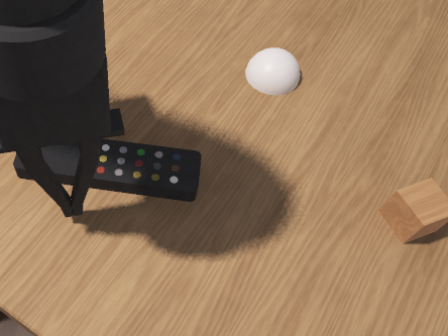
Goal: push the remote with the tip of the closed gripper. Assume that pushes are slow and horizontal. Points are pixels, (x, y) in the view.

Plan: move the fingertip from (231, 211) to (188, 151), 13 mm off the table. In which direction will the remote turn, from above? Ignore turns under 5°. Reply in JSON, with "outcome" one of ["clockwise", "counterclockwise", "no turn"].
{"outcome": "counterclockwise"}
